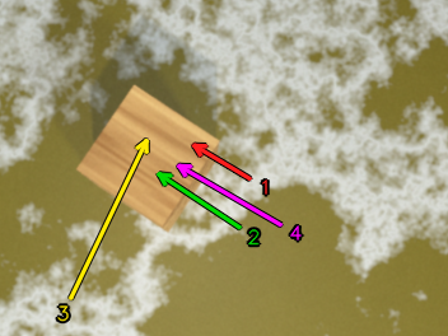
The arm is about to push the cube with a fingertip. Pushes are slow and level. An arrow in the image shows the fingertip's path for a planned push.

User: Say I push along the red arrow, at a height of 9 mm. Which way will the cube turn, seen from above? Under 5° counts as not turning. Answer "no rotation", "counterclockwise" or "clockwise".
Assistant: counterclockwise

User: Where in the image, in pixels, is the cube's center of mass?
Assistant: (152, 165)

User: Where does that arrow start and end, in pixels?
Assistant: From (249, 178) to (194, 145)
